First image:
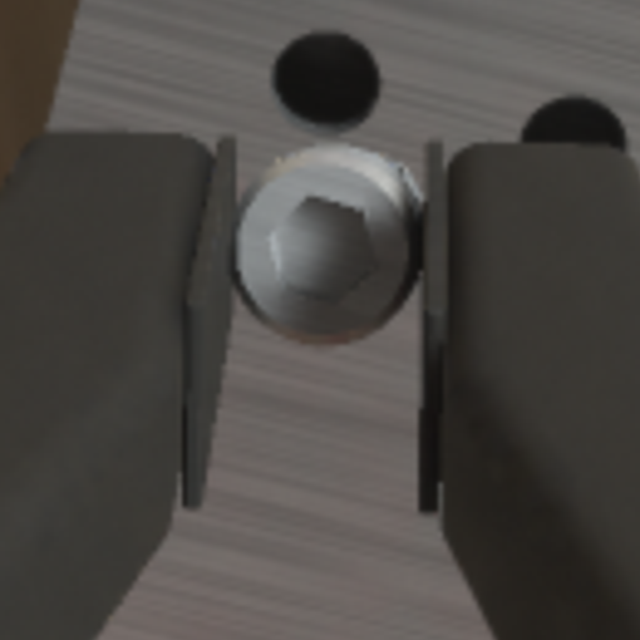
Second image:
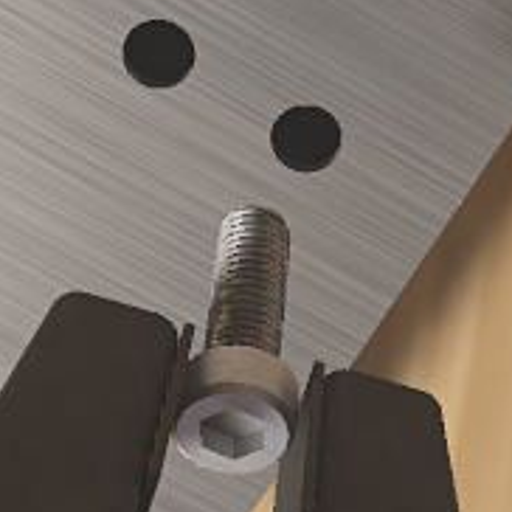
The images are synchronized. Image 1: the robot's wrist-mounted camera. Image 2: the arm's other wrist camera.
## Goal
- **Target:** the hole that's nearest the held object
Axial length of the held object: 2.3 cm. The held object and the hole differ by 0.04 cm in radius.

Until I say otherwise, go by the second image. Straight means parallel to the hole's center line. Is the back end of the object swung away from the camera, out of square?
Yes

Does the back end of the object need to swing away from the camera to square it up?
No

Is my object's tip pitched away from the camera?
No.

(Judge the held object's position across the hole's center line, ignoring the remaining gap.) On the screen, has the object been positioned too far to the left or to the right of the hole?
It has been positioned too far to the left.

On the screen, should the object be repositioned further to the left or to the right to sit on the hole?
It should be repositioned further to the right.

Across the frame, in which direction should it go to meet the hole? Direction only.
right
